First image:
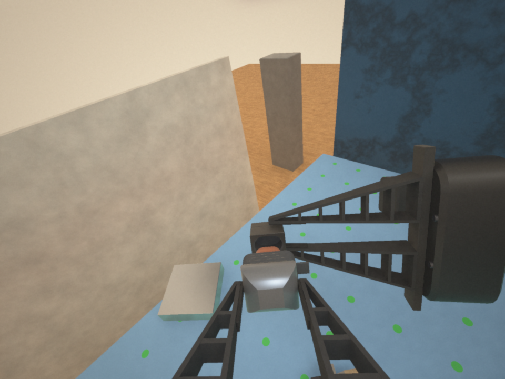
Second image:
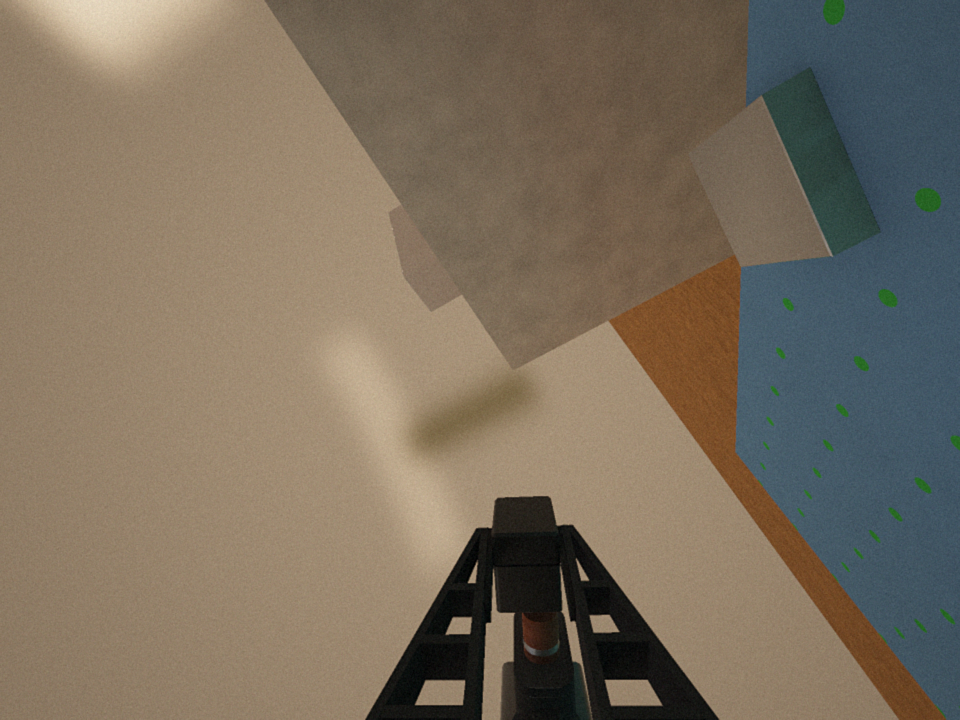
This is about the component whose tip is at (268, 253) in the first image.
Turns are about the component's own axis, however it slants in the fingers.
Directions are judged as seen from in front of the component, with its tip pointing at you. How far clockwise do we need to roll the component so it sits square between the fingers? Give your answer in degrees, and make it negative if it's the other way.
-3
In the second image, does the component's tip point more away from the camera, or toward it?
toward
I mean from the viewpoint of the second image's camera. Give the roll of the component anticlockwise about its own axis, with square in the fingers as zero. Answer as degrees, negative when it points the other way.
-3
